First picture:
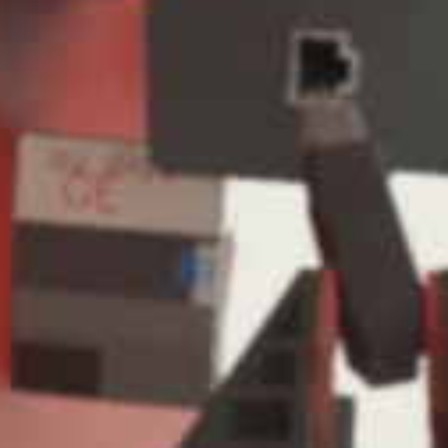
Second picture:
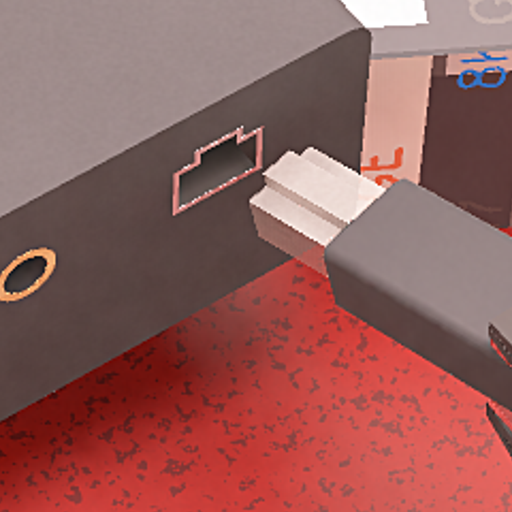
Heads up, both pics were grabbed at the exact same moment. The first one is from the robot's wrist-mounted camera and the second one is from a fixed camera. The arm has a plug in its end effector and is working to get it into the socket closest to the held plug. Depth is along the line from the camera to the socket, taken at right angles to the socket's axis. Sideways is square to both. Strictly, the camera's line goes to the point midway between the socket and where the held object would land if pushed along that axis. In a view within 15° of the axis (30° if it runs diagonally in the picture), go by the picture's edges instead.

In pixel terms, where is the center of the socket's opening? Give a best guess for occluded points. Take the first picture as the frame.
[317, 69]
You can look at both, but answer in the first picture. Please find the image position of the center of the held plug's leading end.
[322, 115]
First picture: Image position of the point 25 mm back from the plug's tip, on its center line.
[352, 221]
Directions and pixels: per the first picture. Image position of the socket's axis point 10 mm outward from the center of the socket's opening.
[314, 96]
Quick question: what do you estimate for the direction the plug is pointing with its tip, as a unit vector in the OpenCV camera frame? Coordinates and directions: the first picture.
[-0.22, -0.67, 0.71]
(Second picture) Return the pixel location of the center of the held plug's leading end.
[283, 190]
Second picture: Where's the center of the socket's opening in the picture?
[217, 170]
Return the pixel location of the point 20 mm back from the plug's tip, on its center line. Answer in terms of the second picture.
[398, 257]
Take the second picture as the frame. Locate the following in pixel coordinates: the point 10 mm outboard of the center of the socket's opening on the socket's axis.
[262, 222]
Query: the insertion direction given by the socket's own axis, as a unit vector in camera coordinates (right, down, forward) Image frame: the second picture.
[-0.52, -0.63, 0.58]
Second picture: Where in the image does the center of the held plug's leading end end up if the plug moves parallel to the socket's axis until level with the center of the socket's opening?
[246, 148]
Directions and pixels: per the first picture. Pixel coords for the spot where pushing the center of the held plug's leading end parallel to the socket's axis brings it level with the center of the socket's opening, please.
[324, 93]
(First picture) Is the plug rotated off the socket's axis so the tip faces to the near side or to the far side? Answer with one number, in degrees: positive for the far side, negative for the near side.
-10
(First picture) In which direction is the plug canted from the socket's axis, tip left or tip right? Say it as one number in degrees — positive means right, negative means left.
-14
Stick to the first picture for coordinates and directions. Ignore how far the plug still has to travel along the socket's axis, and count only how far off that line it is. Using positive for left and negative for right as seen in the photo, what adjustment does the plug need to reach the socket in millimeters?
+2 mm
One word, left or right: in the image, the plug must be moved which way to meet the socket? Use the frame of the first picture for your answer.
left
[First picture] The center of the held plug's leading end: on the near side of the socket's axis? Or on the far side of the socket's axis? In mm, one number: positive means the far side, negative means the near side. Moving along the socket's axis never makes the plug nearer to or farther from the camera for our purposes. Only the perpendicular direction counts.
5
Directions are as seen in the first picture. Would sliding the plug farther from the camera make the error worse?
Yes
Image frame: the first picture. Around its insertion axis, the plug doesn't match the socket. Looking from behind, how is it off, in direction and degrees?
Counter-clockwise by 5°
